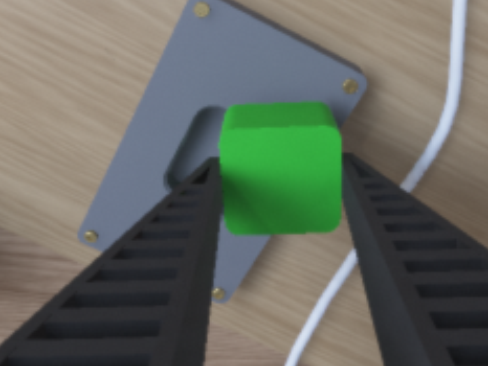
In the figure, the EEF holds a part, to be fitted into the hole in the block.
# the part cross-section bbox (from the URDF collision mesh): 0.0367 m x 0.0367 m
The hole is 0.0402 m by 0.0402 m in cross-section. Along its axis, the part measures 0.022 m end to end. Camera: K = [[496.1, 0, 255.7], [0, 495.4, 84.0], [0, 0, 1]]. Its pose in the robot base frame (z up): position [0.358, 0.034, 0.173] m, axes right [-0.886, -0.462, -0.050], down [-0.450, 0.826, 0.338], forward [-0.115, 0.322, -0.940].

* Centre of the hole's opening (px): (231, 170)
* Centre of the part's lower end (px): (279, 152)
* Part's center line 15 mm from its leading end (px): (280, 171)
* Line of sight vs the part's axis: 25 deg
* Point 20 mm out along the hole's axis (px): (225, 199)
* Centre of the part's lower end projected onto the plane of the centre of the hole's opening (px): (279, 143)
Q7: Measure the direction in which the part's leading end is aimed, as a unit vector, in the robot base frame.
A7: [0.01, 0.06, -1.00]
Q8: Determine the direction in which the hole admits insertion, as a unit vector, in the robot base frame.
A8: [0.00, 0.00, -1.00]
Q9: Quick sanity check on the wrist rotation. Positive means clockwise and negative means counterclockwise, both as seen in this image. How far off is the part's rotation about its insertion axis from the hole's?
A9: -30°
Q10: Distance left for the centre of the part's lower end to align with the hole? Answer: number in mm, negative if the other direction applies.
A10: 16.6
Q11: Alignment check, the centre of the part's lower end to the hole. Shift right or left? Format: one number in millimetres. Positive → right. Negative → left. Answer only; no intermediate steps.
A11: -16.6
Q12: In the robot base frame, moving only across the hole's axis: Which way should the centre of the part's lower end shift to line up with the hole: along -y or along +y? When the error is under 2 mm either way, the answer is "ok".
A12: +y
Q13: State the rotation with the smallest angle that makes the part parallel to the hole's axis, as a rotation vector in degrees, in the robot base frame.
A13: [-4, 1, 0]
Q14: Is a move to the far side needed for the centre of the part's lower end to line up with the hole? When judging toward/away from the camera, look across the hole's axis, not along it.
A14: Yes
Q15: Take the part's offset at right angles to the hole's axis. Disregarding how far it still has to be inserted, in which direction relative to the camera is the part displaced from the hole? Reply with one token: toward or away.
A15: toward
